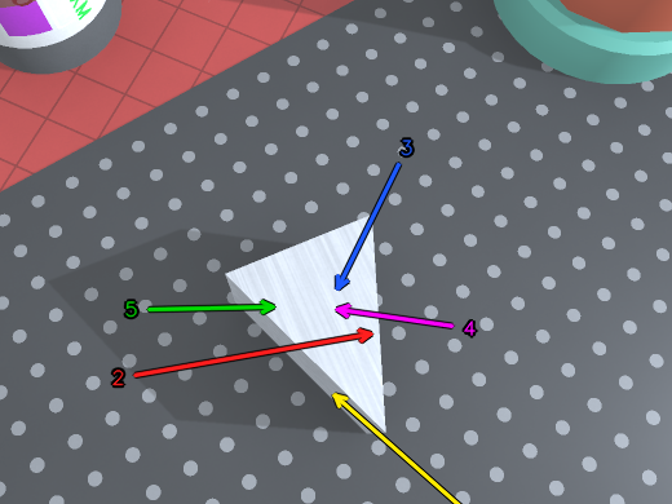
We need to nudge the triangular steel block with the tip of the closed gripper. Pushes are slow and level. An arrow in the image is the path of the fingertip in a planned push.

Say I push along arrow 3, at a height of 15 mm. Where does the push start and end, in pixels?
From [398, 164] to [337, 288]

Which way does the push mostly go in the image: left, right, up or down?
down

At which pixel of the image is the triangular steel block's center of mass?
[322, 316]

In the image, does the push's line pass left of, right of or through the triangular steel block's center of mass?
Through it

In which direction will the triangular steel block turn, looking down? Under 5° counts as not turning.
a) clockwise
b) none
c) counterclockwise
b
